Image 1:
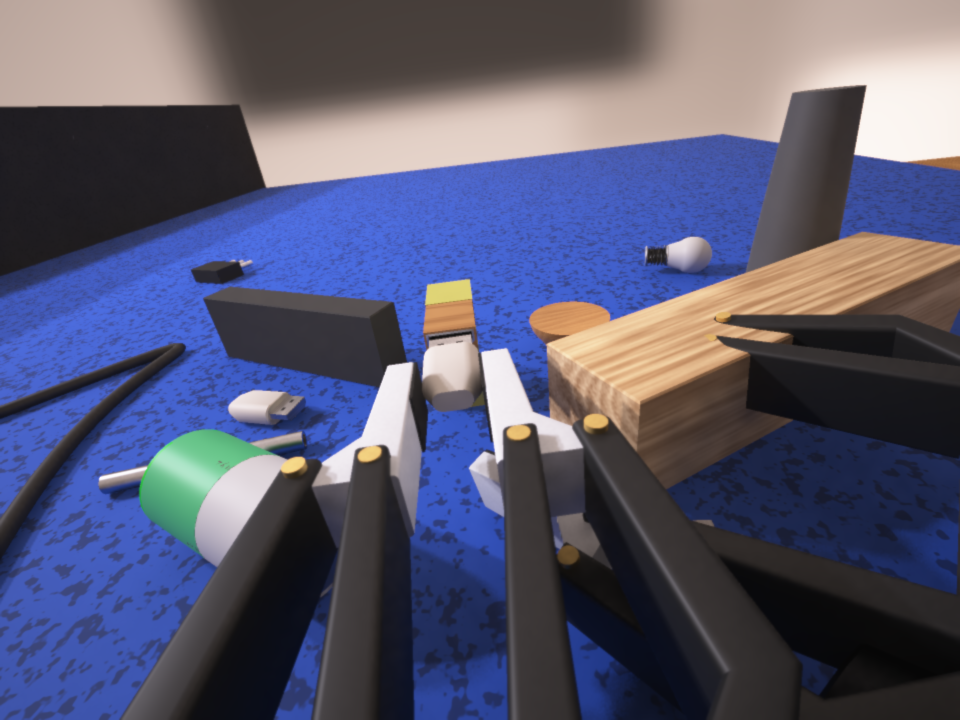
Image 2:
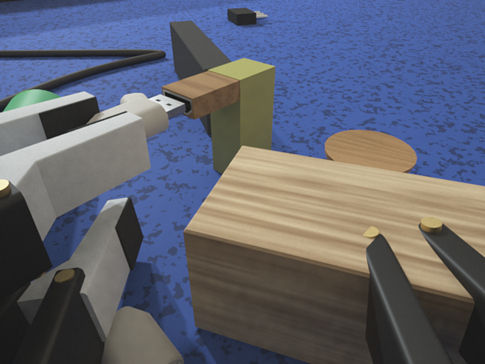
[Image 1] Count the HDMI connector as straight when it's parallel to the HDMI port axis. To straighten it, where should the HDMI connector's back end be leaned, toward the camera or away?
It should be leaned toward the camera.
